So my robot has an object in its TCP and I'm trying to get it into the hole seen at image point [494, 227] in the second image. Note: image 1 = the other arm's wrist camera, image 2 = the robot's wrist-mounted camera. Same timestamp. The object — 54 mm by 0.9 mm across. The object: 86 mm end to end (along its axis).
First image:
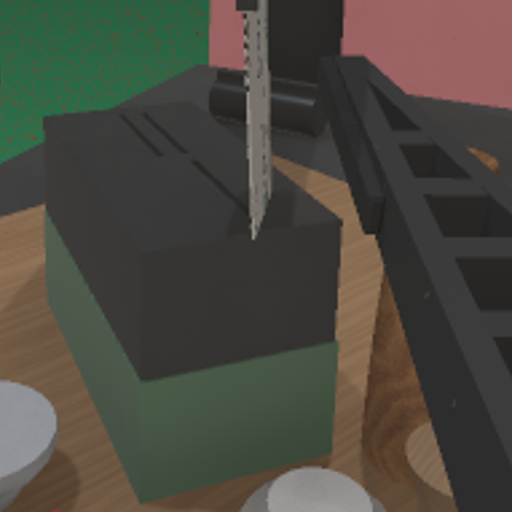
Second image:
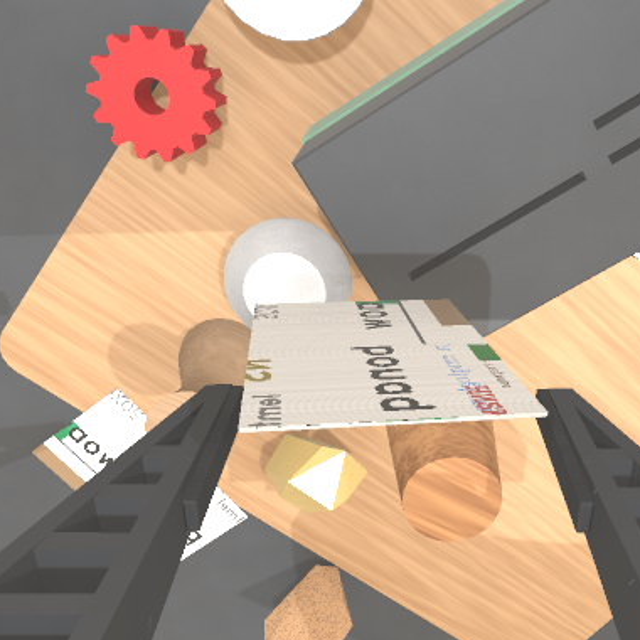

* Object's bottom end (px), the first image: (263, 212)
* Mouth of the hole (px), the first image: (220, 186)
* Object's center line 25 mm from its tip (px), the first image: (260, 134)
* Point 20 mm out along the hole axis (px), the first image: (222, 134)
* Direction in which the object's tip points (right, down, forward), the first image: [0.05, 0.99, 0.15]
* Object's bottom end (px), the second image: (353, 303)
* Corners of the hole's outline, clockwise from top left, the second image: (407, 273), (582, 170), (586, 179), (411, 281)
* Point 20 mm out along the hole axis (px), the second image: (506, 245)
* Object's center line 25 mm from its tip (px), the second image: (362, 327)
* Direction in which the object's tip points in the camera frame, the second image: [-0.16, -0.37, 0.91]
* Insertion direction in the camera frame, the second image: [-0.05, -0.45, 0.89]
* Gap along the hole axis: 9.1 mm
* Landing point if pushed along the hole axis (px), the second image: (354, 293)
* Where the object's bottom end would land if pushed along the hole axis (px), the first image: (262, 238)
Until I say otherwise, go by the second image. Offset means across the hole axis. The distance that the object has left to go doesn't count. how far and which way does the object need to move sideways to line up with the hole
43.2 mm right
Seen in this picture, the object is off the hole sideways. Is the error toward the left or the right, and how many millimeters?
Toward the left, 43.2 mm
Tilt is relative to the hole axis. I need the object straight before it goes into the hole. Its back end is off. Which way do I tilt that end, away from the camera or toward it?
Away from the camera.
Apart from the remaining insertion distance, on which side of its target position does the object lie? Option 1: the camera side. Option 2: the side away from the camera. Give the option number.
2
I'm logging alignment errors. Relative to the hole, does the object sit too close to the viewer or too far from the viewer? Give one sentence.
It sits too far from the viewer.
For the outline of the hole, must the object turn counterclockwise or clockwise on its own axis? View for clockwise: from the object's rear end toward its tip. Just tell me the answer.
Counterclockwise
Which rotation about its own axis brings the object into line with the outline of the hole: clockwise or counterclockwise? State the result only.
Counterclockwise
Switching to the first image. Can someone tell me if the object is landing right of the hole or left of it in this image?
It's landing right of it.
